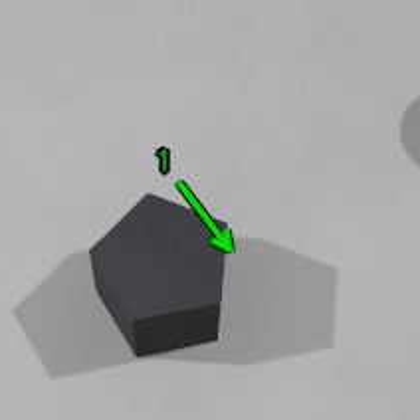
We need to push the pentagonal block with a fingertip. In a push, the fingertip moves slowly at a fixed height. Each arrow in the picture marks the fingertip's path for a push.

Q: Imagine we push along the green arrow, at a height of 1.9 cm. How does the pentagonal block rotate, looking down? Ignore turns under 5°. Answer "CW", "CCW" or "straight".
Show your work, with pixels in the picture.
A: The push goes from (180, 184) to (229, 248).
In the picture, it goes mostly down.
The center of mass is at (164, 278).
The push's line passes right of the center of mass.
Pushing down, right of the center of mass, turns it clockwise.
Answer: CW
